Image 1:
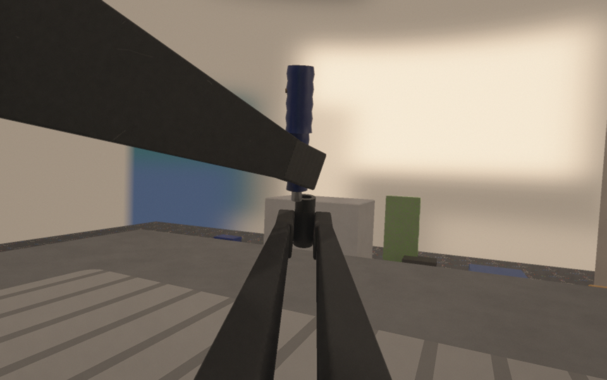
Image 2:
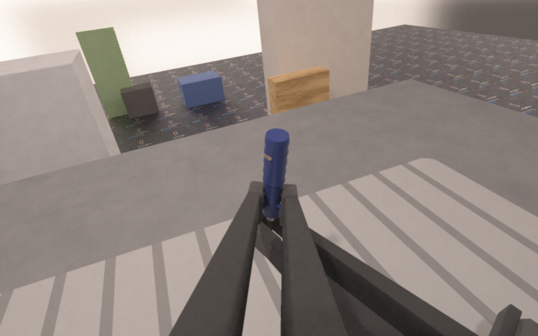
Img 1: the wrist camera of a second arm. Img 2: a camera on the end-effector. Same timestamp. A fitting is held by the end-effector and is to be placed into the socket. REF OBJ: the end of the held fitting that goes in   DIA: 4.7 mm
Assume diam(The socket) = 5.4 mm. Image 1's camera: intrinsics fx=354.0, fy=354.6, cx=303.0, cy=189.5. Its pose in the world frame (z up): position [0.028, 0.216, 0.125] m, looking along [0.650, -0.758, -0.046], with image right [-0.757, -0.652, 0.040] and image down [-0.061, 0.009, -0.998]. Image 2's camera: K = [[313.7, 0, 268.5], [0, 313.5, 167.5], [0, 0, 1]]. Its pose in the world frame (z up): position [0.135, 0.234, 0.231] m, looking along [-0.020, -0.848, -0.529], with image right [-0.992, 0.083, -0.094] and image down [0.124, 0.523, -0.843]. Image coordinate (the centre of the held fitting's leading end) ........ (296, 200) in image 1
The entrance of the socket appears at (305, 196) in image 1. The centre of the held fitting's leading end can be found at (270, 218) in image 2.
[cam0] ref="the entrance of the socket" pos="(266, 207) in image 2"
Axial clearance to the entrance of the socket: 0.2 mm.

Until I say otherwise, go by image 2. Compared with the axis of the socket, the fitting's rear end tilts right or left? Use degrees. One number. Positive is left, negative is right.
1
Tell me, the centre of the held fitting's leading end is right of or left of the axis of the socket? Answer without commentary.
right
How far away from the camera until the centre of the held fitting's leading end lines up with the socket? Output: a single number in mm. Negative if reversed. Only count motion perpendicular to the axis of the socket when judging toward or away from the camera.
8
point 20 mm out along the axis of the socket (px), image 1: (308, 154)
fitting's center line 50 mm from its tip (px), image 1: (300, 84)
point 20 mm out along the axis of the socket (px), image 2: (269, 182)
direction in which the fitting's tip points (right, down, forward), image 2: [-0.05, 0.76, 0.65]
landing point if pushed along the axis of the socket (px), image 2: (270, 218)
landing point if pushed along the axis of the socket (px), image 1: (296, 200)
